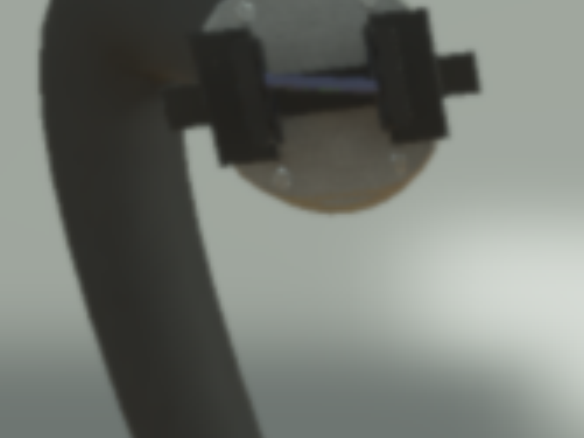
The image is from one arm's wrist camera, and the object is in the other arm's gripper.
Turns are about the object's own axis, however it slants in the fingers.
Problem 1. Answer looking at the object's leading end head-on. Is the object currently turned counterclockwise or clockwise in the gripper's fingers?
Clockwise
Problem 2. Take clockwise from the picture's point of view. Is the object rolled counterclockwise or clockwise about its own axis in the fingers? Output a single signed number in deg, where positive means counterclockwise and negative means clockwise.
-9.3
